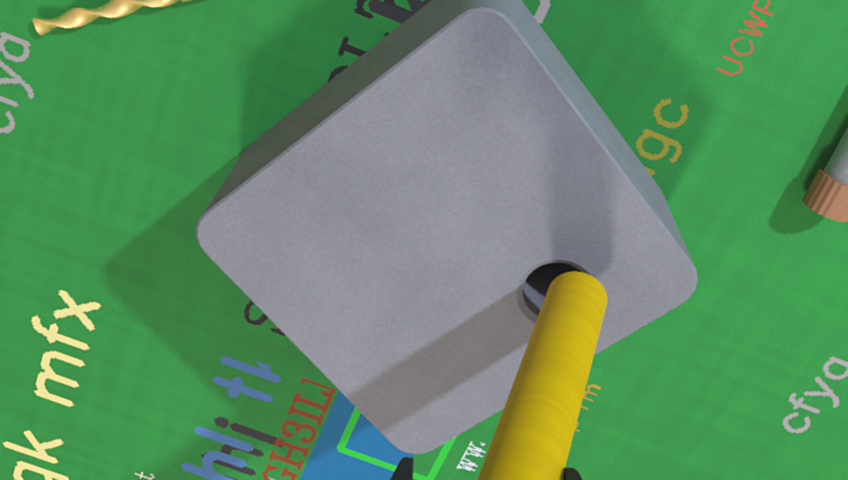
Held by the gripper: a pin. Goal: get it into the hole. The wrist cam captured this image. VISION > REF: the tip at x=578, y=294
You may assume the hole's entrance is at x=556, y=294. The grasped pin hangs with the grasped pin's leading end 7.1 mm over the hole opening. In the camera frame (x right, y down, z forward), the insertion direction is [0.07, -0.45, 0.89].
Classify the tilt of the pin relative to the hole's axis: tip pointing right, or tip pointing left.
right
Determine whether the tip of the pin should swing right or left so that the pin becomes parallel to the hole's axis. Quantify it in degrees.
14 degrees left
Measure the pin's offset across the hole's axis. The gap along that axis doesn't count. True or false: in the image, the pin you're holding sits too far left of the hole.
False
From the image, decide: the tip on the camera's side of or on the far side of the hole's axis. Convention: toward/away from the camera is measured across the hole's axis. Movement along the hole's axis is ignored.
camera's side
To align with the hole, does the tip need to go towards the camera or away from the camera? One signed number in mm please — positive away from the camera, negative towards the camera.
3
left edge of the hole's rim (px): x=523, y=299
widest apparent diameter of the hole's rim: 67 px
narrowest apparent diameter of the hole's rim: 57 px
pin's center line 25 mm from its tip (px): x=557, y=359
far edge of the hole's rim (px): x=560, y=322
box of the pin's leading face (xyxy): [556, 274, 601, 313]
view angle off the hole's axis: 30 degrees
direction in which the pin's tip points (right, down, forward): [0.31, -0.45, 0.84]
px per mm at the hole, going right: 4.5
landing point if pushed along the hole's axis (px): x=575, y=278
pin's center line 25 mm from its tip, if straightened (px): x=590, y=360
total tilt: 14 degrees
